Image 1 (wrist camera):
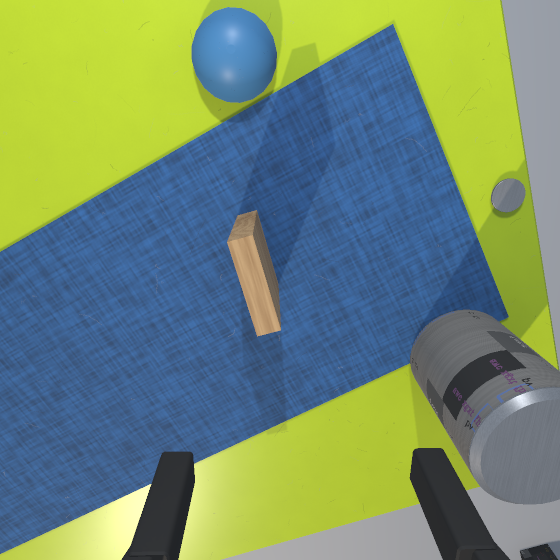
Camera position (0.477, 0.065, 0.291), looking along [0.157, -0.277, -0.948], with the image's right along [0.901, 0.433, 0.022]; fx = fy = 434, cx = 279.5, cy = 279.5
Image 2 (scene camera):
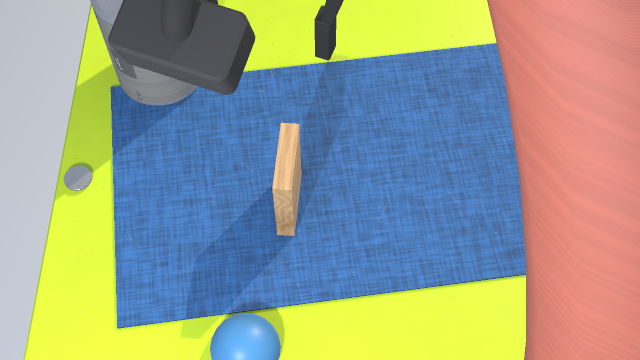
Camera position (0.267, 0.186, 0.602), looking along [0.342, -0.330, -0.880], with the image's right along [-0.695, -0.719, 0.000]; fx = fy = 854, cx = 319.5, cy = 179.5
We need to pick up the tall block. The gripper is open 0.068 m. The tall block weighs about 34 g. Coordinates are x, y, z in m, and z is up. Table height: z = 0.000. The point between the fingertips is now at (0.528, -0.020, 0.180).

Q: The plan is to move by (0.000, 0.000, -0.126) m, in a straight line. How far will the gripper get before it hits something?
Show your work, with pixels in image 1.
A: Path of the gripper's tip: (303, 465) to (287, 310)
Height above the table: 0.180 m to 0.054 m
Nothing is in the way.
Answer: All the way
